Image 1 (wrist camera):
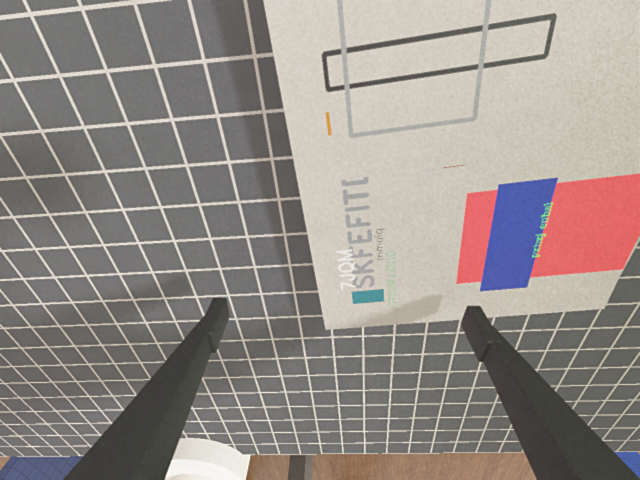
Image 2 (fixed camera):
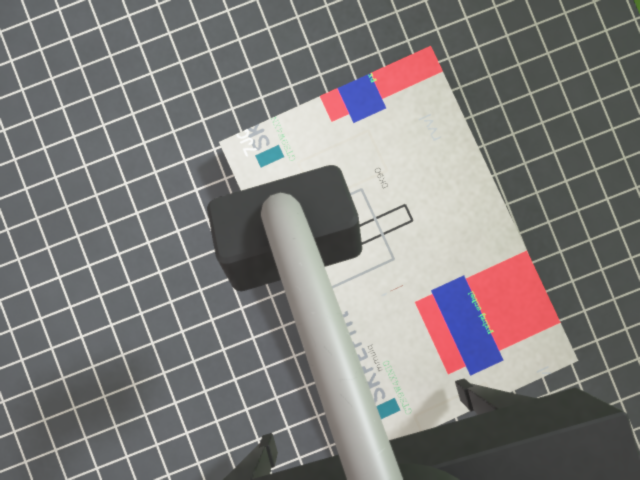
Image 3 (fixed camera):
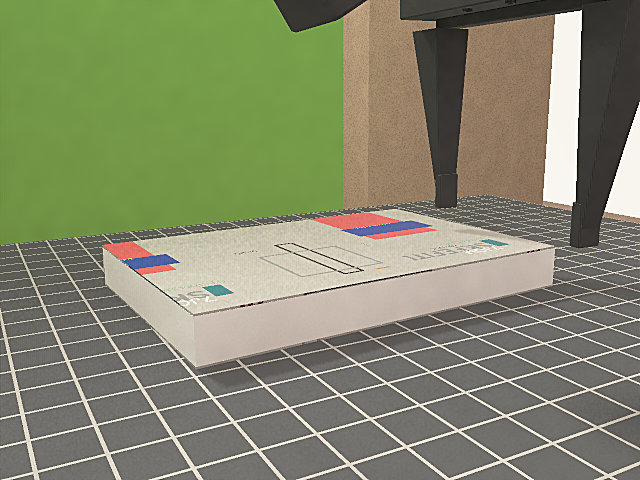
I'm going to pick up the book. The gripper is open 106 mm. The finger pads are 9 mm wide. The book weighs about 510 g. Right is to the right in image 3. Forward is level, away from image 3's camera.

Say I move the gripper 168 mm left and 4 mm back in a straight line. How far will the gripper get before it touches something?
All the way
